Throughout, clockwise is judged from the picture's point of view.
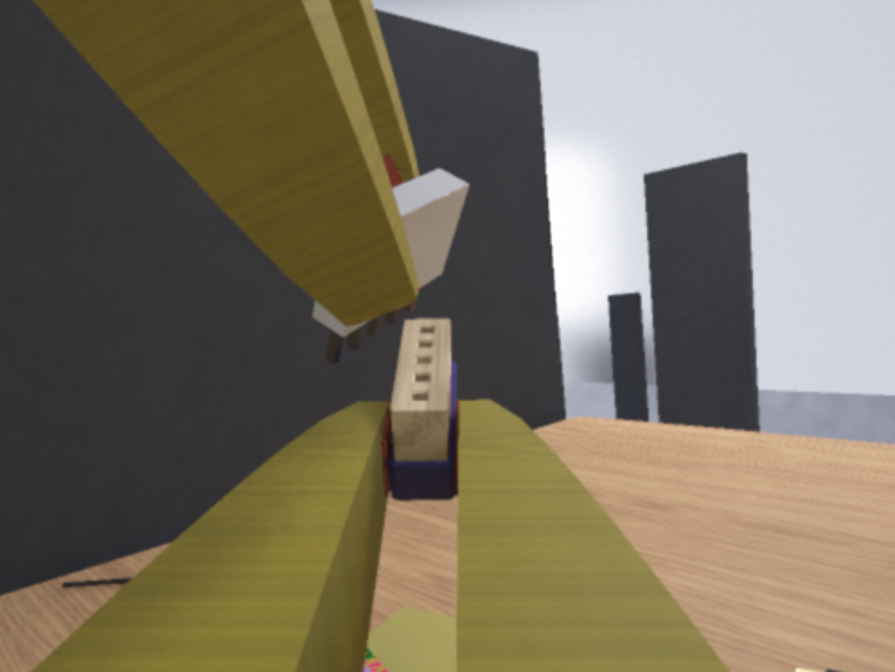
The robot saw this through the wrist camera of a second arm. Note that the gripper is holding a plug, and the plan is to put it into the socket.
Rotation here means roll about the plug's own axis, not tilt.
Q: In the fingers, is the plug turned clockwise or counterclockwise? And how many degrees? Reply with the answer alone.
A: Clockwise, 29°
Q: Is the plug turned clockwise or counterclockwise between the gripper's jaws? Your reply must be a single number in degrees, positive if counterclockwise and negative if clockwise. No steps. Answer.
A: -29
